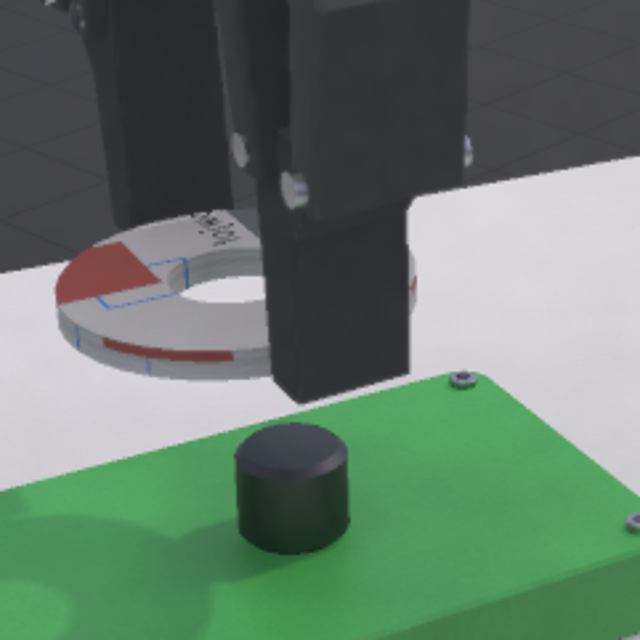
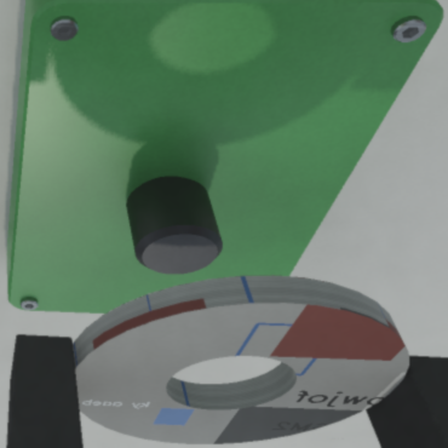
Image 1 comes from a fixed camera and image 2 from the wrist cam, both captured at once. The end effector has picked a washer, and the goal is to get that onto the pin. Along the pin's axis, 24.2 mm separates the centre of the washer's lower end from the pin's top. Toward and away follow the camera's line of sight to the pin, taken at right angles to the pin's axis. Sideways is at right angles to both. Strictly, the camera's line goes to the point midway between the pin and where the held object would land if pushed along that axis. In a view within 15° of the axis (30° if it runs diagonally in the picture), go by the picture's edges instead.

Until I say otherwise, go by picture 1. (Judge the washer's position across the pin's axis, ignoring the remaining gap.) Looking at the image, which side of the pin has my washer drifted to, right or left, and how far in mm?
Left, 6.4 mm
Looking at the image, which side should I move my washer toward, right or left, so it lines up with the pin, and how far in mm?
Right, 6.4 mm
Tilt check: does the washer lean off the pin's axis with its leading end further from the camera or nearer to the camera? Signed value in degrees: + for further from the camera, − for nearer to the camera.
-1
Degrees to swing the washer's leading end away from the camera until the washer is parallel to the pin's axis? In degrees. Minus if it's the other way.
+1
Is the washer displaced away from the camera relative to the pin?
No
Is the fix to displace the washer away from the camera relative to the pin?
Yes
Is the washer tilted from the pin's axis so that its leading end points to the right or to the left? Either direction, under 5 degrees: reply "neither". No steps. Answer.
neither
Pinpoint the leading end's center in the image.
(239, 303)
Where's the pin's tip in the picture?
(290, 445)
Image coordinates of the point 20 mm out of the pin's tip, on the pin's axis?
(285, 321)
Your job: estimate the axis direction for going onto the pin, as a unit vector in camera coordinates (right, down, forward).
[0.00, 0.93, 0.37]
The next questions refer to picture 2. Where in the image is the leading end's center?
(222, 357)
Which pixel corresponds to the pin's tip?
(179, 255)
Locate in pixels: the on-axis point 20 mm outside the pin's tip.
(202, 352)
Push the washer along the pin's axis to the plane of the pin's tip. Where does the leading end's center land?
(190, 235)
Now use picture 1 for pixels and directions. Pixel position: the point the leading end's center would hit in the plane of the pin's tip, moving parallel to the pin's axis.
(247, 454)
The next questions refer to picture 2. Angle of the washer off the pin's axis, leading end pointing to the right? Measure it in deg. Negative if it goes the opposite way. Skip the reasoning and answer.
-2
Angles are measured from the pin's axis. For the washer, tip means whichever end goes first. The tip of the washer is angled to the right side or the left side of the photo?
It is angled to the left side.
